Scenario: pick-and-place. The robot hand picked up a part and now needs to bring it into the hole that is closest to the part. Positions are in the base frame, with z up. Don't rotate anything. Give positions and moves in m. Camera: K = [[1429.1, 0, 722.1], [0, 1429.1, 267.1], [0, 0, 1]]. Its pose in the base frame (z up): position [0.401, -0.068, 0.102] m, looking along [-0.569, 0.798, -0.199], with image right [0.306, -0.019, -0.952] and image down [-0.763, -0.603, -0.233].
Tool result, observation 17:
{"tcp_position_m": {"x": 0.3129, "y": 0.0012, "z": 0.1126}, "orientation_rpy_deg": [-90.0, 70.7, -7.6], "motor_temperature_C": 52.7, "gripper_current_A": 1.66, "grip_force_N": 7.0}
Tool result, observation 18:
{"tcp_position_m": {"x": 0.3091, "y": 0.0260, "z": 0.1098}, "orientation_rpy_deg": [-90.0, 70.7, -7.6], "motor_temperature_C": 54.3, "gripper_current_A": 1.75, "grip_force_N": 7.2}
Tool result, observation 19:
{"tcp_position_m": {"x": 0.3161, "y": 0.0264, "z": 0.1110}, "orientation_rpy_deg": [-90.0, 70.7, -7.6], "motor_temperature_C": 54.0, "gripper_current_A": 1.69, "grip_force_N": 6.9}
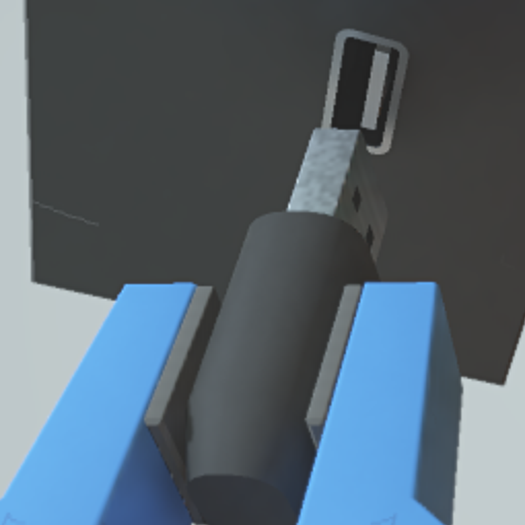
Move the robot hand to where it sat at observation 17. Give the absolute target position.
{"x": 0.3129, "y": 0.0012, "z": 0.1126}

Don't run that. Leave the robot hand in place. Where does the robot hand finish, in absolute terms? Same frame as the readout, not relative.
{"x": 0.3161, "y": 0.0264, "z": 0.1110}
